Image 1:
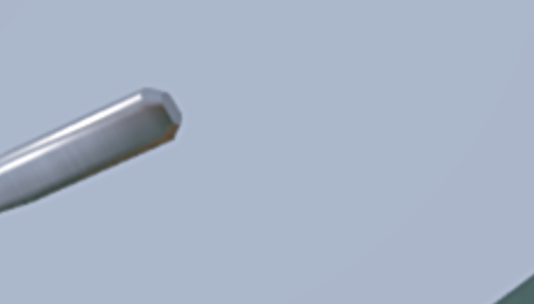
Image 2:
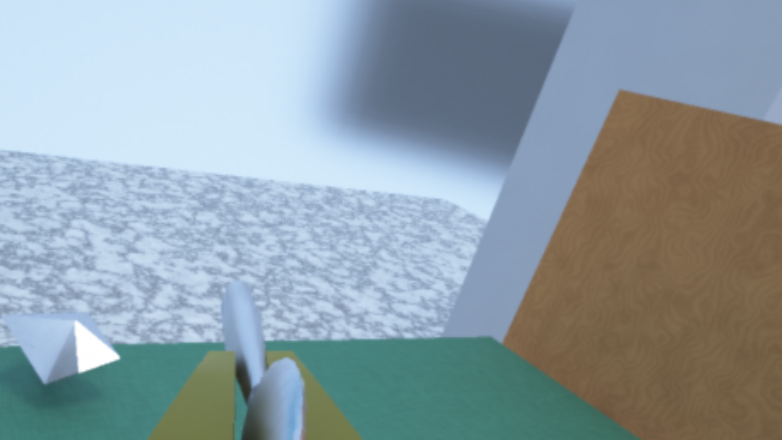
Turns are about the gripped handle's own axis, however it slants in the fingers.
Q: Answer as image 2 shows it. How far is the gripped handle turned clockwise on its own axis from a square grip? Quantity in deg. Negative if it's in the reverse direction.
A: 19
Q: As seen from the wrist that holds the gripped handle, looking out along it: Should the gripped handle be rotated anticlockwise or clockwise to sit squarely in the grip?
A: Anticlockwise
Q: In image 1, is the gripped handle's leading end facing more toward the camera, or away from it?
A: Toward
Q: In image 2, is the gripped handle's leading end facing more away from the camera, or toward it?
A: Away
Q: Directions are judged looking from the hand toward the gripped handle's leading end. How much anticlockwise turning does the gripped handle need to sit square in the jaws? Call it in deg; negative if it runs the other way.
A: 19
